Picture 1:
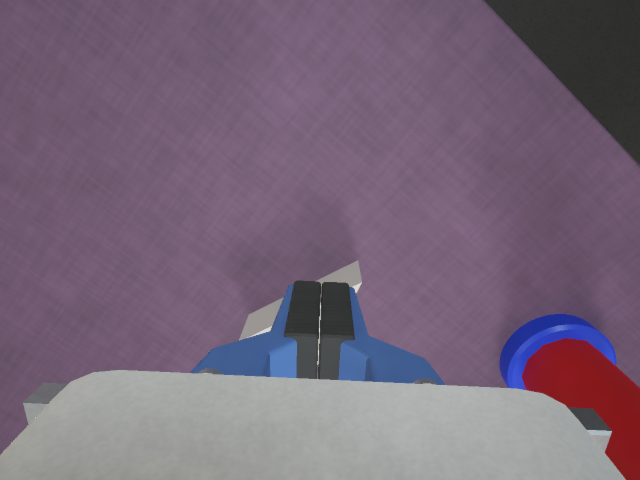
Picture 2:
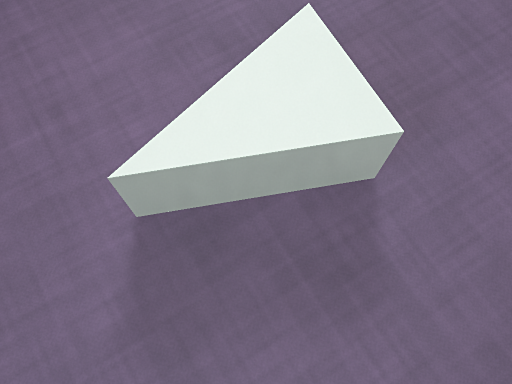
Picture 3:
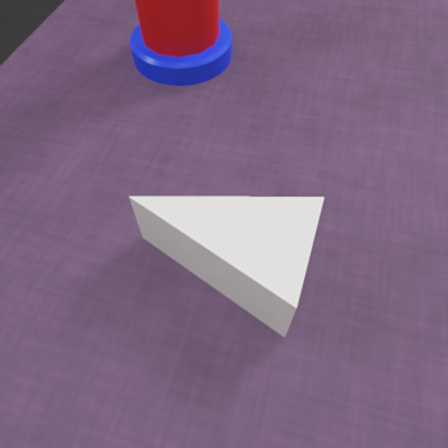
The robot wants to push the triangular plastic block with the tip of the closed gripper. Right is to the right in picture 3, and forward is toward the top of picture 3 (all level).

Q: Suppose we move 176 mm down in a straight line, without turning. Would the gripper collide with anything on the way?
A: No.
